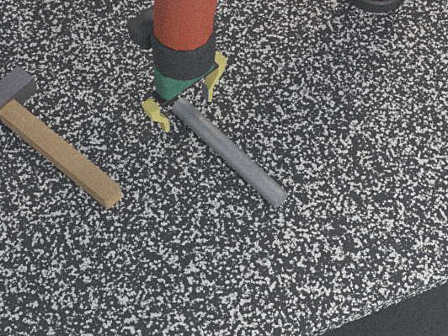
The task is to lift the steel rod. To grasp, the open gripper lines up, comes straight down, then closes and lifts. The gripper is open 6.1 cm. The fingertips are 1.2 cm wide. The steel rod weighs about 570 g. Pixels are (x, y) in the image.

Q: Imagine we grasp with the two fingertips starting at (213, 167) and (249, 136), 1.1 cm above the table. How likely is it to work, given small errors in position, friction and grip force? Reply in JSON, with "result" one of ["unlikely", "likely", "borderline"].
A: {"result": "likely"}
